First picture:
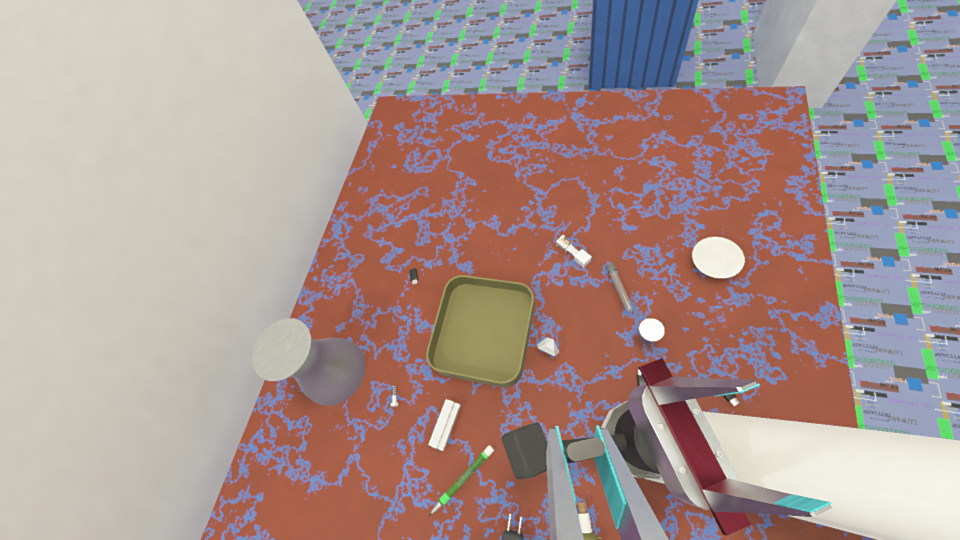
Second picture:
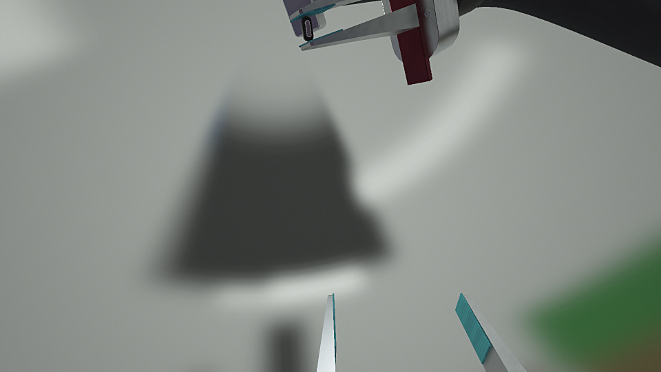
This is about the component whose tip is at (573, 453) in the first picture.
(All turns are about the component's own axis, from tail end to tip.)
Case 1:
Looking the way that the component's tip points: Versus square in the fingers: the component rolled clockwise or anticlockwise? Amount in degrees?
12 degrees anticlockwise
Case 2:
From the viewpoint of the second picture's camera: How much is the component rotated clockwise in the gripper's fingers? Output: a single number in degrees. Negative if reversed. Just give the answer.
12
